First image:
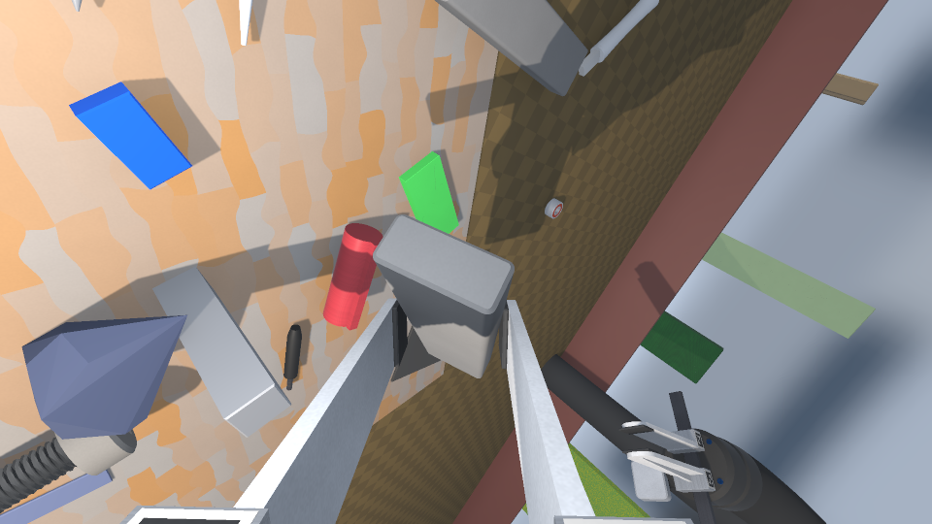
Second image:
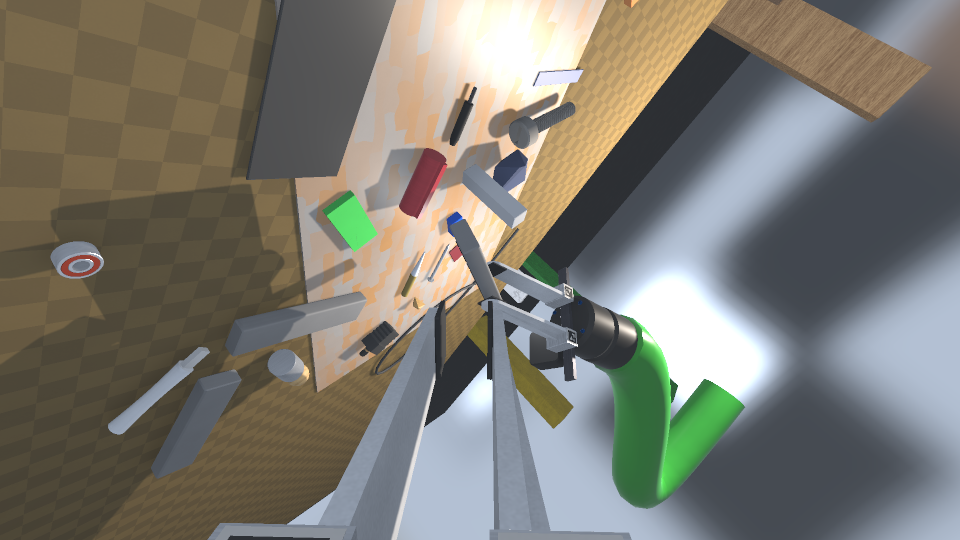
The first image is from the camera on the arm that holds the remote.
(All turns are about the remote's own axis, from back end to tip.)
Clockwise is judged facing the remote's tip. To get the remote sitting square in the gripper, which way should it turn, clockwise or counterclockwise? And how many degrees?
Clockwise, 26 degrees
